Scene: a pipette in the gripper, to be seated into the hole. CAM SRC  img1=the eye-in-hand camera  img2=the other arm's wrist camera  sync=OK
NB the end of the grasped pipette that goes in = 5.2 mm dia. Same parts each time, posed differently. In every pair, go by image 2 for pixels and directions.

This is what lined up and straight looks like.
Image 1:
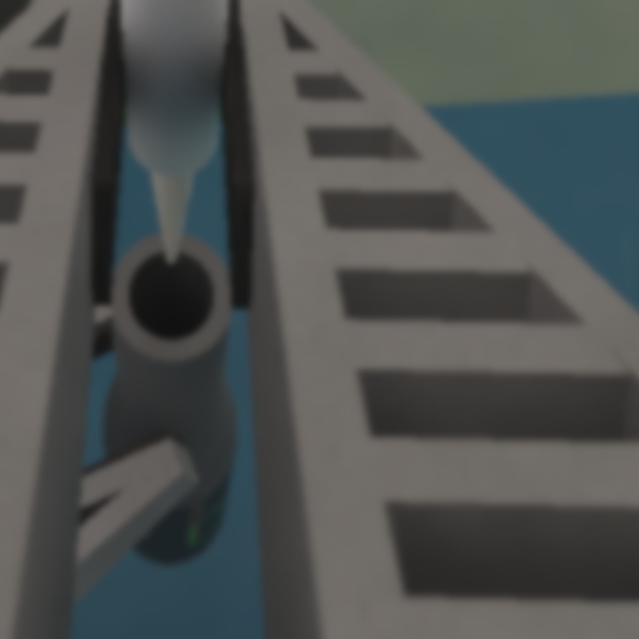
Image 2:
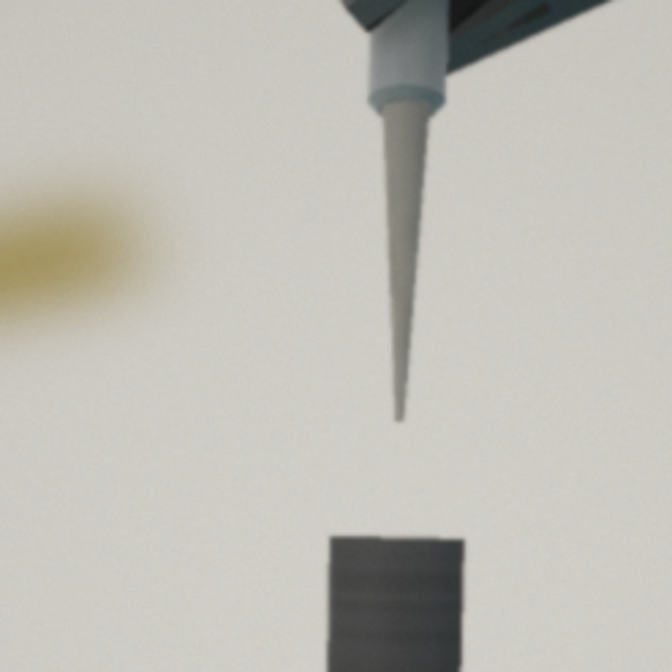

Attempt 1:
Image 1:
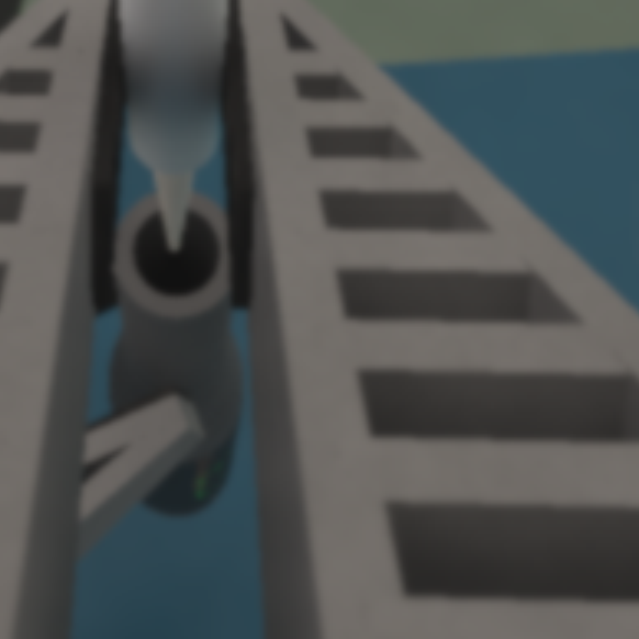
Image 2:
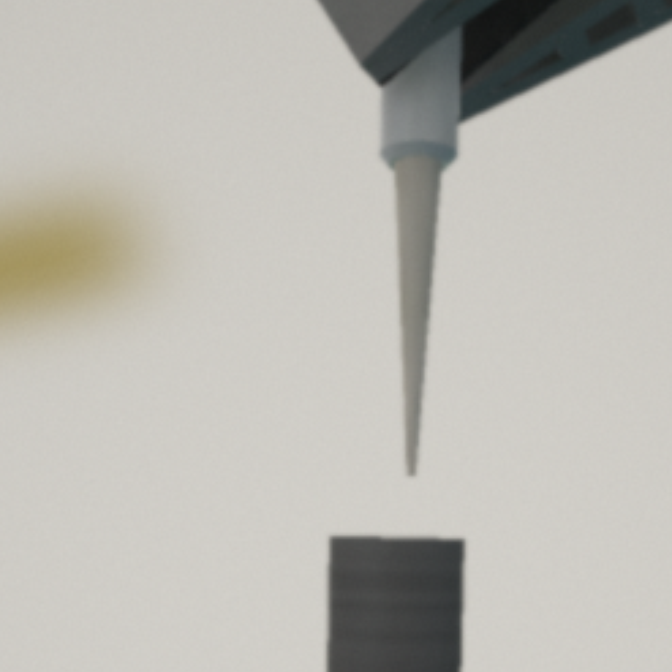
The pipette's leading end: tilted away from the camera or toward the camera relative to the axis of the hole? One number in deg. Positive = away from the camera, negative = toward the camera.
0.0

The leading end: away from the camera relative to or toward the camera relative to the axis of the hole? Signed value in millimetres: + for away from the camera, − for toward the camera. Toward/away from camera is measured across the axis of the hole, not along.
-0.8

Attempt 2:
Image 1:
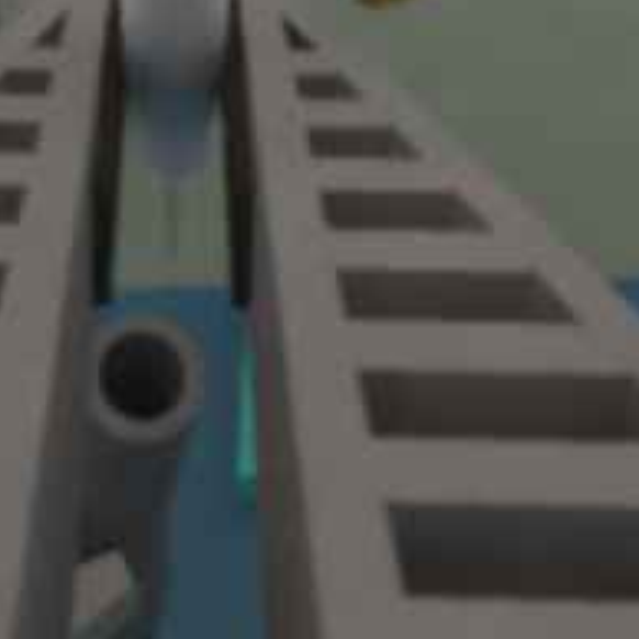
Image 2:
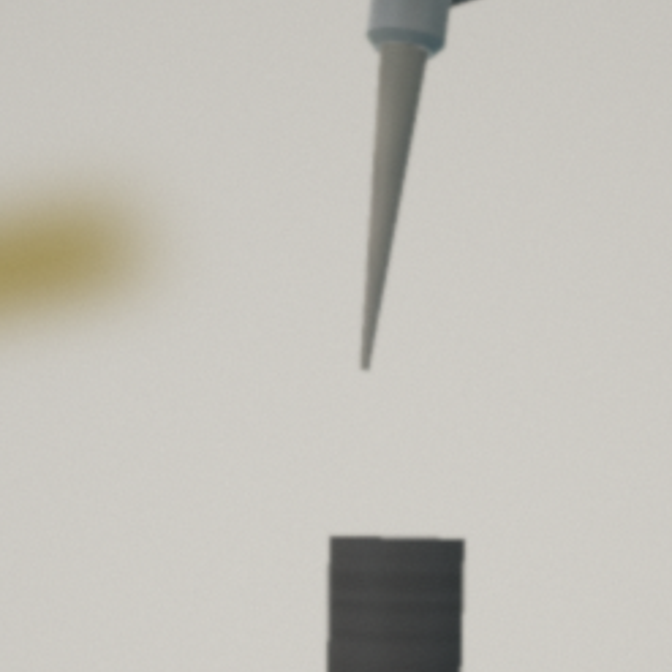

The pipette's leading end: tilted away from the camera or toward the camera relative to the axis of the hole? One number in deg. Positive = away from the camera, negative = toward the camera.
+9.2

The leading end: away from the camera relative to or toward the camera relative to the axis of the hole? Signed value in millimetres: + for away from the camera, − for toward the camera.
+3.4

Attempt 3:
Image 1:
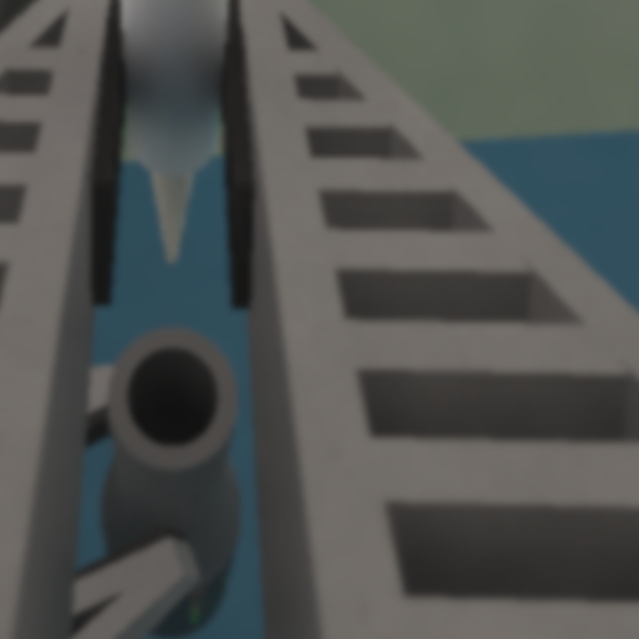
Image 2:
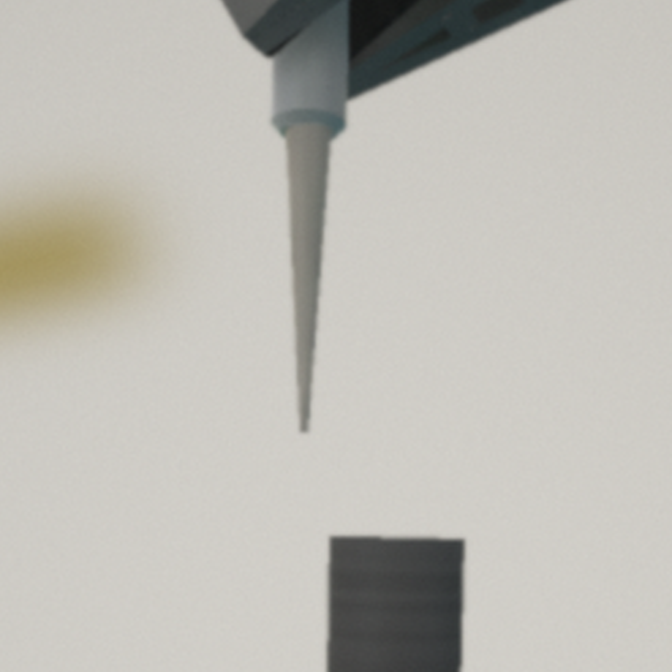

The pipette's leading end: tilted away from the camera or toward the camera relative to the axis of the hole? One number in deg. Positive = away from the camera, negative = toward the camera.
0.0

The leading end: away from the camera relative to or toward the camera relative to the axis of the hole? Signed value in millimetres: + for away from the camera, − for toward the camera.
+4.6

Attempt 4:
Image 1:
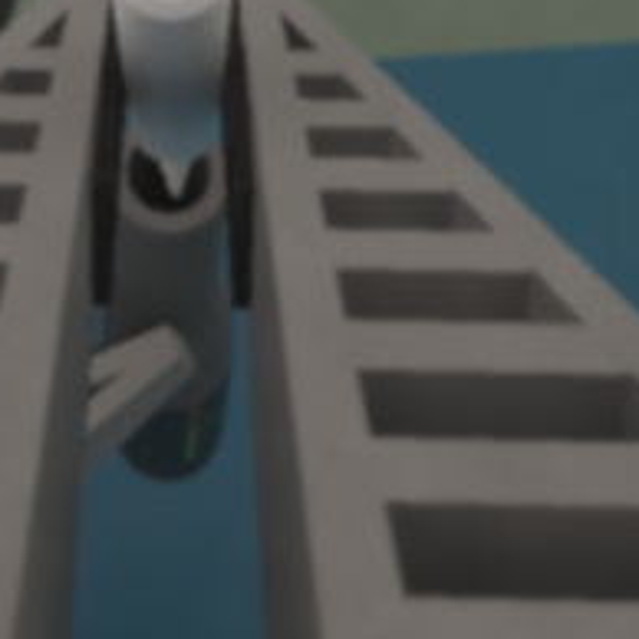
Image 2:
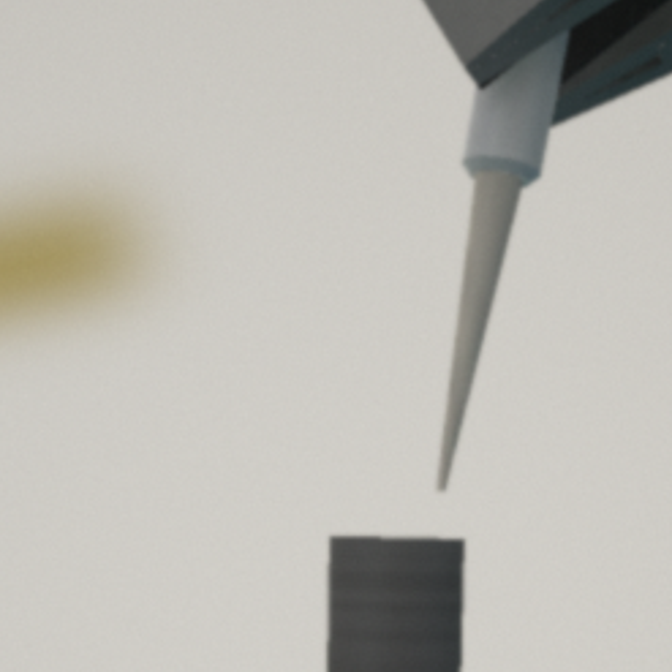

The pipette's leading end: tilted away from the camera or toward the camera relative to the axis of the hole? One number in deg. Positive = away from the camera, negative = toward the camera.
+4.1

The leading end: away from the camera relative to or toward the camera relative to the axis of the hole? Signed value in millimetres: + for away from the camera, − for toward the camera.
-0.8
